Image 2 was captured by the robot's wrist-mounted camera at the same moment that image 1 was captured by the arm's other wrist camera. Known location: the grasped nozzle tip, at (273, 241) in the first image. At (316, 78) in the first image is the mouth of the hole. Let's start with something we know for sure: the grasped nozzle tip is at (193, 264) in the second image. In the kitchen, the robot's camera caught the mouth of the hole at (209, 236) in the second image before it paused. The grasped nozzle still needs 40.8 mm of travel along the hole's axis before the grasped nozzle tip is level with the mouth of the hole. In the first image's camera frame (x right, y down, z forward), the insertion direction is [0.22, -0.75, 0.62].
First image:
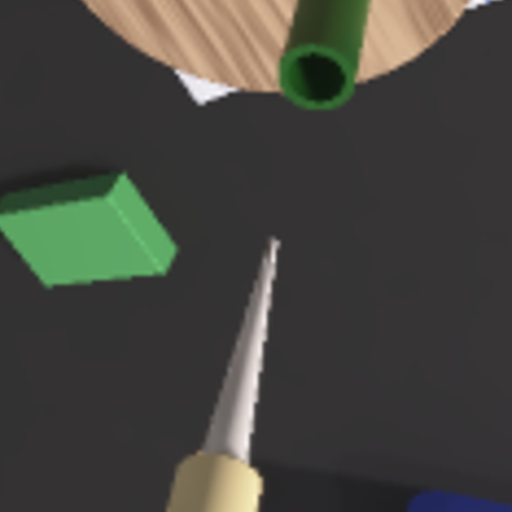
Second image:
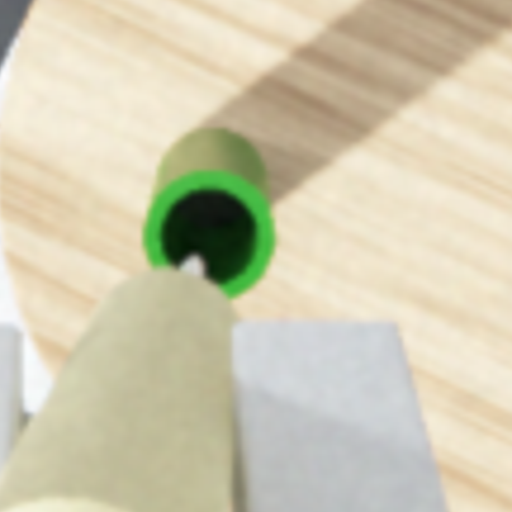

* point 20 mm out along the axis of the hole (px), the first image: (300, 144)
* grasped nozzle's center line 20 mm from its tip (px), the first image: (251, 337)
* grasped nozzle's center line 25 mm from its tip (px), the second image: (179, 307)
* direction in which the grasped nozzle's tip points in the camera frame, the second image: [0.08, 0.01, 1.00]
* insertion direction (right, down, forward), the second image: [0.05, -0.02, 1.00]
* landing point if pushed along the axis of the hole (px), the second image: (198, 204)
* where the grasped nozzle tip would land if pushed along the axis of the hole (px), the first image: (309, 93)

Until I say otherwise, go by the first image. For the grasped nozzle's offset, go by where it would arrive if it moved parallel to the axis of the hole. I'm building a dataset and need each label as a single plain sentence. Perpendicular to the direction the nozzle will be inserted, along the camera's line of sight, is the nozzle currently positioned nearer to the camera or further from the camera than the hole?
It is positioned further from the camera.

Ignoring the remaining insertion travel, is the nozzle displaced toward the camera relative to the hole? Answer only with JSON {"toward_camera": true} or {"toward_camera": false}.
{"toward_camera": false}

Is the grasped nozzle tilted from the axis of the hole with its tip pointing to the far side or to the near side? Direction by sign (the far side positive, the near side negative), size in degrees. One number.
-2

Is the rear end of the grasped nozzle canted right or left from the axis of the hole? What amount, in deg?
1° right

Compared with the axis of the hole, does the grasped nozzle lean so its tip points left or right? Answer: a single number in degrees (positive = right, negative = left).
-1

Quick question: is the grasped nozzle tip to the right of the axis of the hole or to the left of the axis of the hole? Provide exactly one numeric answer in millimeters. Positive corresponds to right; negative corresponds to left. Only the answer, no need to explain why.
0
